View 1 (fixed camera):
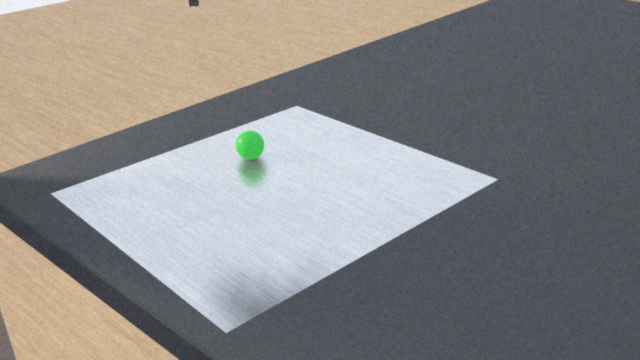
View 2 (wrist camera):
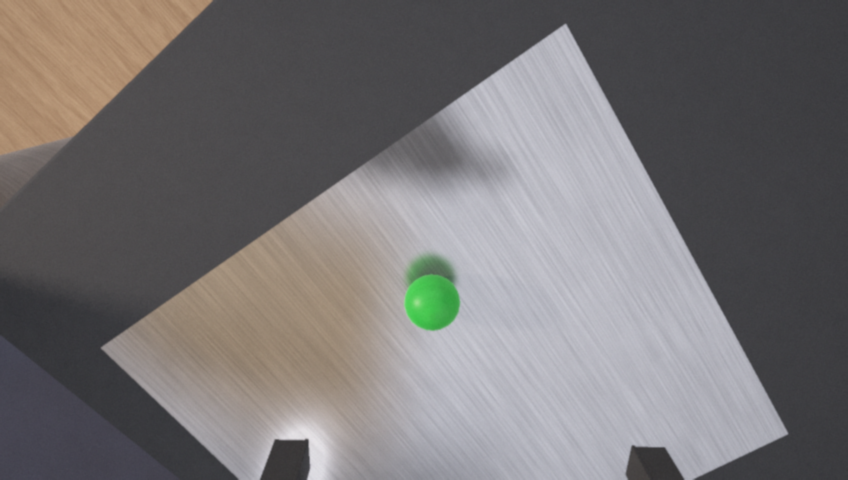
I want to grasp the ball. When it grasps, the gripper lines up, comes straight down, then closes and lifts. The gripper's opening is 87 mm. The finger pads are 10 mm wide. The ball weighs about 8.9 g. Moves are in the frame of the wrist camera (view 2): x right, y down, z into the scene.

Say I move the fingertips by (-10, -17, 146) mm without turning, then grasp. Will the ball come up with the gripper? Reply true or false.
true

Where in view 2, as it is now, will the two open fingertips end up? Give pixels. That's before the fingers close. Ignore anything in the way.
(350, 313) and (507, 317)
